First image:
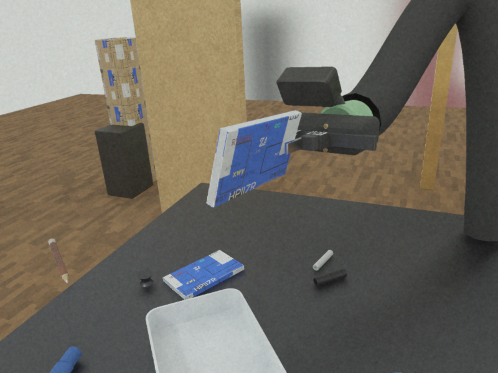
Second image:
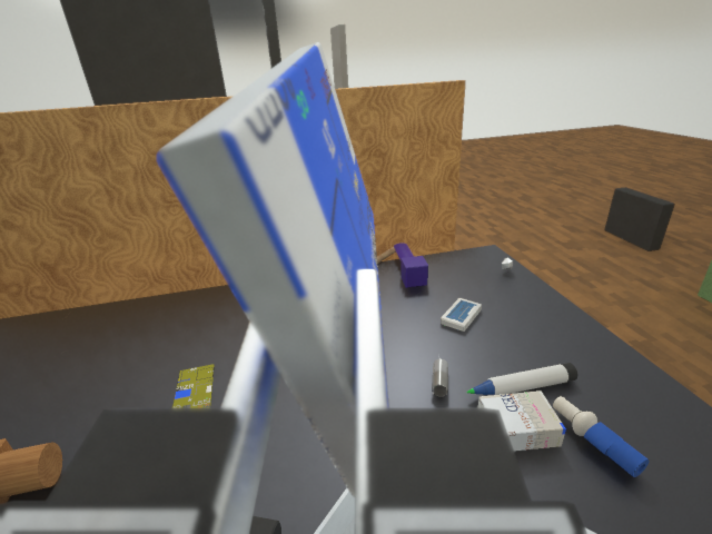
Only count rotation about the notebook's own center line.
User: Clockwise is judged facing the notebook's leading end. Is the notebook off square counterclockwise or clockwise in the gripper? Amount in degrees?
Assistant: 17° clockwise

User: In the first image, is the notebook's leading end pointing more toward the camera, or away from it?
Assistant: toward

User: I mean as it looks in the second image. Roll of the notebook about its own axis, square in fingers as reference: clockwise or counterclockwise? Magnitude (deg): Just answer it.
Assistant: 17° counterclockwise
